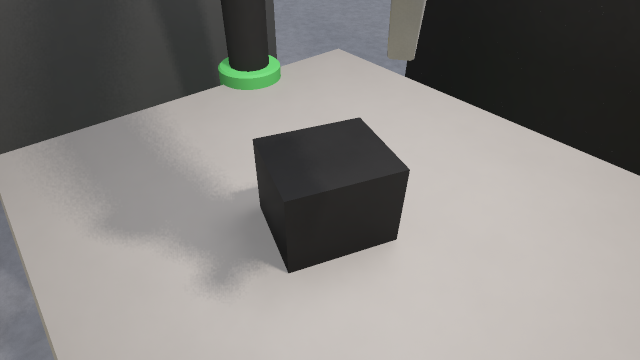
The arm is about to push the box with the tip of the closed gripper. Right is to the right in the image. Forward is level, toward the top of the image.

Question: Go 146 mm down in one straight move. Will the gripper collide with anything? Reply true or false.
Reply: false
